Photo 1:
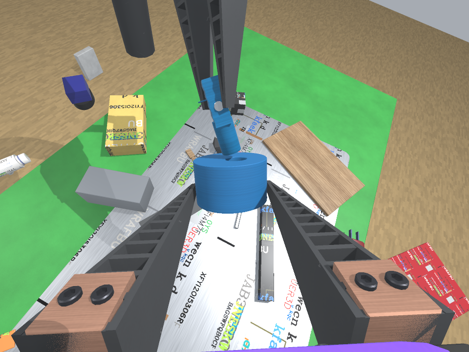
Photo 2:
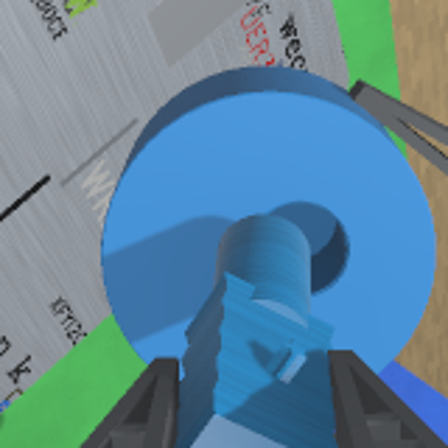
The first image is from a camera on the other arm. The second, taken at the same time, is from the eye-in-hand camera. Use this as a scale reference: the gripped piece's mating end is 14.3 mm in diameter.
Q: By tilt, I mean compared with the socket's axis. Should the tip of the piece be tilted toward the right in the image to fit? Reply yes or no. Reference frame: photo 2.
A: no
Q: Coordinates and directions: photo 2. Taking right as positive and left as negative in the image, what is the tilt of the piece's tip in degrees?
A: 5°
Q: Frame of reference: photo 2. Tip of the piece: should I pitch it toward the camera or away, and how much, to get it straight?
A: Away, 15°
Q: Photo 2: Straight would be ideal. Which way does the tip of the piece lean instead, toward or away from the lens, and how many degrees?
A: Toward the lens, 15°
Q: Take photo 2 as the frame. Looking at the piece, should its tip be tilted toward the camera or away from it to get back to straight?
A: away
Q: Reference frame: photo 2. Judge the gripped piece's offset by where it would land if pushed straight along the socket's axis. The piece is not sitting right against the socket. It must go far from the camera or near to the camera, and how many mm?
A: Far from the camera, by 1.7 mm.
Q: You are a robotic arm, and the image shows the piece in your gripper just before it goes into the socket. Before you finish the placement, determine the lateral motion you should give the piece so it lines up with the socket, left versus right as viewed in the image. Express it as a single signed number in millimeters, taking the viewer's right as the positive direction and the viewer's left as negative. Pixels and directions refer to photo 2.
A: +5.4 mm
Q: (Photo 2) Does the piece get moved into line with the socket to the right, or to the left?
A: right
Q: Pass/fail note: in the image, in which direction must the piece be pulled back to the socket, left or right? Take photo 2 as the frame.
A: Right
